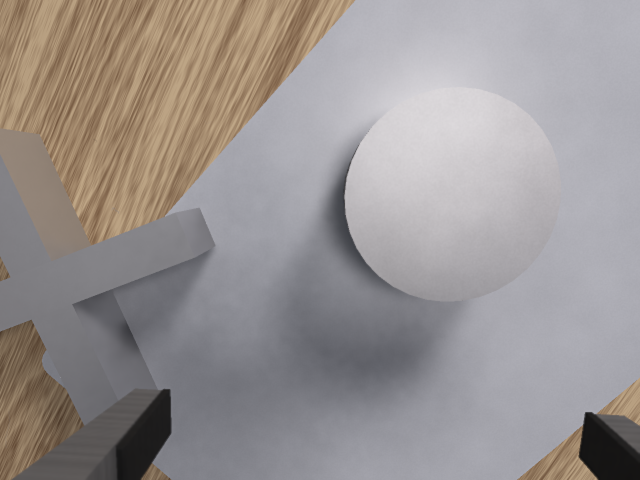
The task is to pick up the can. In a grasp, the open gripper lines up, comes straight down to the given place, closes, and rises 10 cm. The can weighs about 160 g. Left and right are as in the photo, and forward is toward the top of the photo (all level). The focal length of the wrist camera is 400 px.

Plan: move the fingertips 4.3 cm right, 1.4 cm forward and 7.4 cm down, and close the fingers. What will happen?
A finger catches its edge, and pushes it aside.

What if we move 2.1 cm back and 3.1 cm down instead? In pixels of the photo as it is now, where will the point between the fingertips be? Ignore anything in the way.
(363, 425)

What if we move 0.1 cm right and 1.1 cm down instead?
(374, 400)
